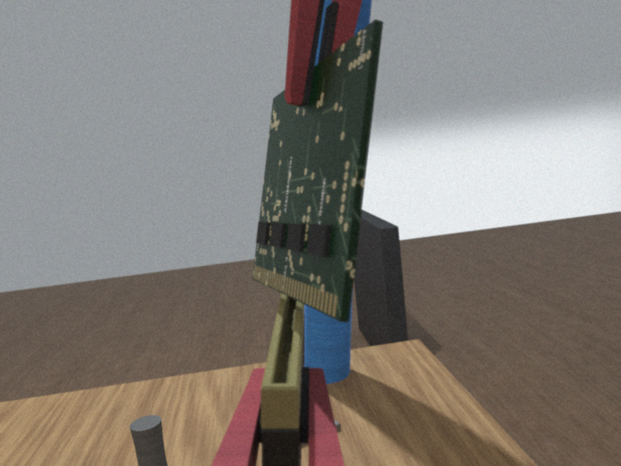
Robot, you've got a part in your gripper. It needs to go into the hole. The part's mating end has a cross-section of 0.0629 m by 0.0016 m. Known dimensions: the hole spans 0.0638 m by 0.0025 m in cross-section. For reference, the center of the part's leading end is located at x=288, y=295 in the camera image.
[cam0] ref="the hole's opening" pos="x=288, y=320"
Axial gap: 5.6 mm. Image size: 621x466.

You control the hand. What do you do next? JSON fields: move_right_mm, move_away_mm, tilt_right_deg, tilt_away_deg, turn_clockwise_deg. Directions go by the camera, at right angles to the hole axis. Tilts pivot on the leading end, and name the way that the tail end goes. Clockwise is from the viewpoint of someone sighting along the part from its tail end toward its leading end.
{"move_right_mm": 0.0, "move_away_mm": -0.1, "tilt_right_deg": -7, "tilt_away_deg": -9, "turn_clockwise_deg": 19}
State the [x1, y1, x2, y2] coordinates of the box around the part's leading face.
[253, 279, 346, 321]
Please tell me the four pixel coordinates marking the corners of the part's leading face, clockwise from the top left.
x=253, y=279, x=258, y=280, x=346, y=321, x=337, y=320
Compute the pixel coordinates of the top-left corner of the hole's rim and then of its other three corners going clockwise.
x=289, y=284, x=298, y=284, x=288, y=382, x=272, y=382
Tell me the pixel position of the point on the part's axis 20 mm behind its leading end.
x=298, y=204
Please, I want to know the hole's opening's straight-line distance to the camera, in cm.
12.0 cm
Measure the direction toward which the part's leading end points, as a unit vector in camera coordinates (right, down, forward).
[-0.11, 0.99, -0.01]
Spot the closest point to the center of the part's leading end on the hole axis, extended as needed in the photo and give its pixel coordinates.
x=288, y=295
